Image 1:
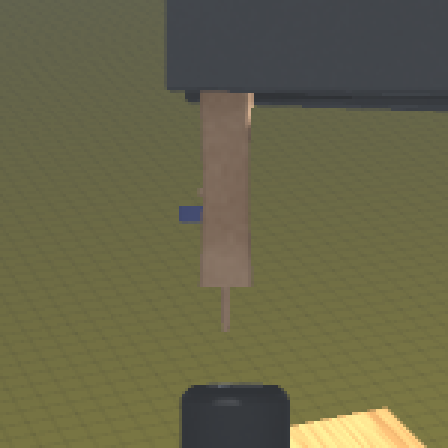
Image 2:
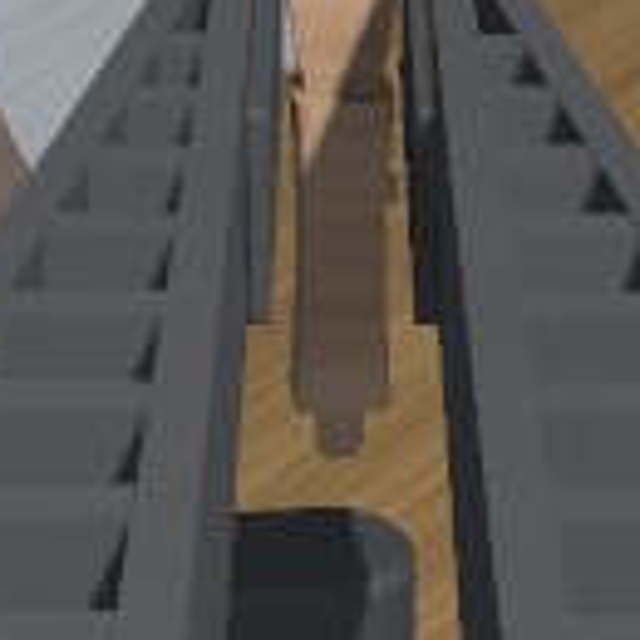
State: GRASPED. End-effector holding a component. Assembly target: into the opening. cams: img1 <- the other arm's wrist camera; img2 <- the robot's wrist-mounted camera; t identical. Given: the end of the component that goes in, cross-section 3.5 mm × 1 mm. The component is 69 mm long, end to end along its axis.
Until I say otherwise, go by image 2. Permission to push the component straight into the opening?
Yes. It's lined up and straight, so slide it straight in.
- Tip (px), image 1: [226, 331]
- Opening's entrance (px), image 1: [225, 386]
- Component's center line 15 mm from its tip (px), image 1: [226, 199]
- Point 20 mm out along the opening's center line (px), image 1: [225, 212]
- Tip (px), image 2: [339, 456]
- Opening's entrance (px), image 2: [338, 535]
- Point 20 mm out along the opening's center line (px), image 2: [338, 282]
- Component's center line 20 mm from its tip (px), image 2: [340, 197]
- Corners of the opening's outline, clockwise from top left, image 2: [312, 533], [363, 529], [365, 538], [314, 542]
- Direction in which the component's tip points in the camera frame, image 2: [0.01, 0.96, 0.28]
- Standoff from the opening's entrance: 0.0064 m
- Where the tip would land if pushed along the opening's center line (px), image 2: [339, 536]
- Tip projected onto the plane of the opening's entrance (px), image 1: [225, 386]
